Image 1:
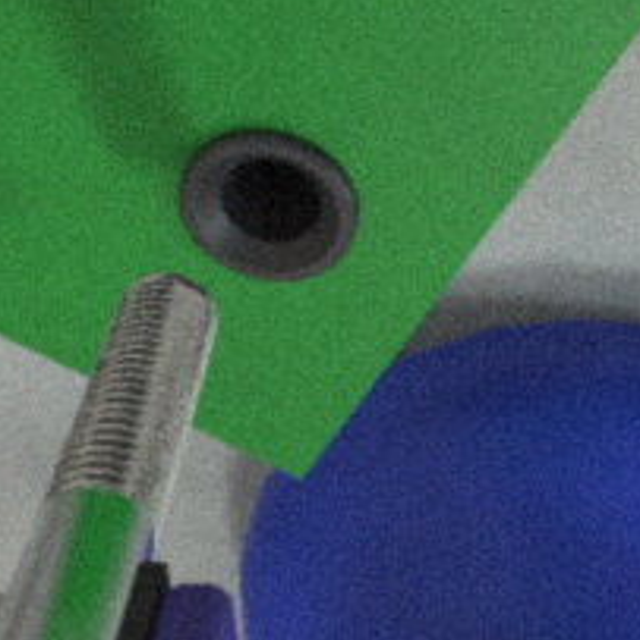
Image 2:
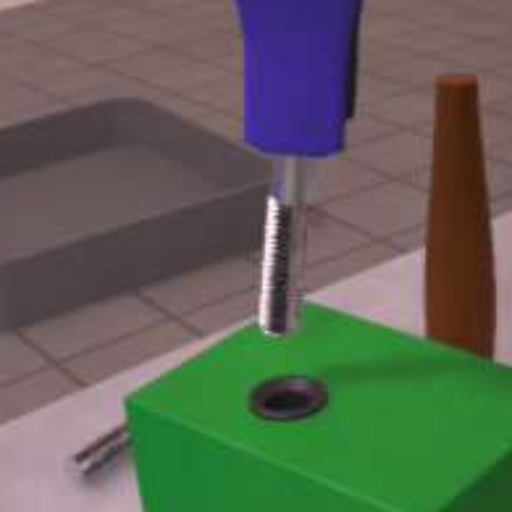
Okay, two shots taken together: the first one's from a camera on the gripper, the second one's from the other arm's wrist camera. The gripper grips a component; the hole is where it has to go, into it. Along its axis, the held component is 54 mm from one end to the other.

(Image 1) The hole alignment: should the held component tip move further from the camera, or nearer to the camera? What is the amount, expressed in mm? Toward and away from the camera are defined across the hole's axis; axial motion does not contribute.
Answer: 4 mm nearer

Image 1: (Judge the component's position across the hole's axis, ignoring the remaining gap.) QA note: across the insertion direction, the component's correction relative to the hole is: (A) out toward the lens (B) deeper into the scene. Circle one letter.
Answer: A

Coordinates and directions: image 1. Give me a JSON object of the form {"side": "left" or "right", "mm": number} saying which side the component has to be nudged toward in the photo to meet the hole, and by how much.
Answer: {"side": "right", "mm": 5}

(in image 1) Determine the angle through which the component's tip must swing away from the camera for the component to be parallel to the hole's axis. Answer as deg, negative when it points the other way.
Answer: -11

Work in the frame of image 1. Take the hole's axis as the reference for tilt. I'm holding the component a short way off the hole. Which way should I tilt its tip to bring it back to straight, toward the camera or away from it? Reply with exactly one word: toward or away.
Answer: toward

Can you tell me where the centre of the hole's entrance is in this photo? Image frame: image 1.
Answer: (266, 214)

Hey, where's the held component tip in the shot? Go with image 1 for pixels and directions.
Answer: (168, 313)

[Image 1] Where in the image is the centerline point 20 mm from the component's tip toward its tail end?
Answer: (120, 459)

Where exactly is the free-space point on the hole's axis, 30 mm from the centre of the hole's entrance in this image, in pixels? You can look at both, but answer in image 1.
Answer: (177, 468)

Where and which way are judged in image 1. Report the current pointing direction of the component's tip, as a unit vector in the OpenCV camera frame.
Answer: [0.02, -0.41, 0.91]

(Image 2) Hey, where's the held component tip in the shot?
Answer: (279, 326)

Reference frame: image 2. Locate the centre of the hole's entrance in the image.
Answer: (287, 393)

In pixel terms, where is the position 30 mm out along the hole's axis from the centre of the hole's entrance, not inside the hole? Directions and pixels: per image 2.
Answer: (274, 249)

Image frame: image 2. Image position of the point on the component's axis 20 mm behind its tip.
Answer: (287, 236)

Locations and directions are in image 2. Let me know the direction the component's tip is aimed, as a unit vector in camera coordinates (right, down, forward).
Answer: [-0.12, 0.76, 0.63]

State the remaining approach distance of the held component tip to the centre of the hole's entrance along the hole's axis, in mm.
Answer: 12 mm

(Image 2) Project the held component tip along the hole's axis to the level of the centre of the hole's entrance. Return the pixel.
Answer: (283, 378)

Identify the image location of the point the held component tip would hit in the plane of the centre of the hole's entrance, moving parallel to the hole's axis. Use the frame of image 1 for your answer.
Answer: (203, 227)

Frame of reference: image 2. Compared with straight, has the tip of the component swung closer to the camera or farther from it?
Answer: farther

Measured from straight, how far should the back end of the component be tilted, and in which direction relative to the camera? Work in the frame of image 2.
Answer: 8°, away from the camera
